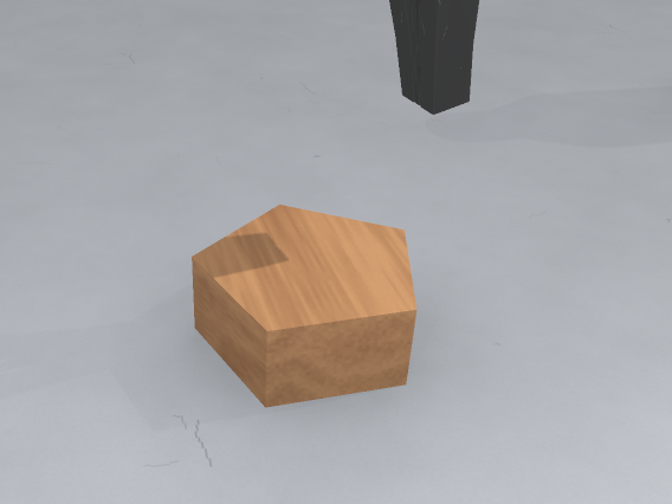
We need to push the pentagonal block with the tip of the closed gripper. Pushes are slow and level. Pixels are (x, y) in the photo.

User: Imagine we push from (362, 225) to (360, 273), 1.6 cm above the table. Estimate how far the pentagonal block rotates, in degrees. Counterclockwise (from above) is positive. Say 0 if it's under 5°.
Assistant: -23

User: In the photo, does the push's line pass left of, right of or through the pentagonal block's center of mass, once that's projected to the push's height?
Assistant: Right of it

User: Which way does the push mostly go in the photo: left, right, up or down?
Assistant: down
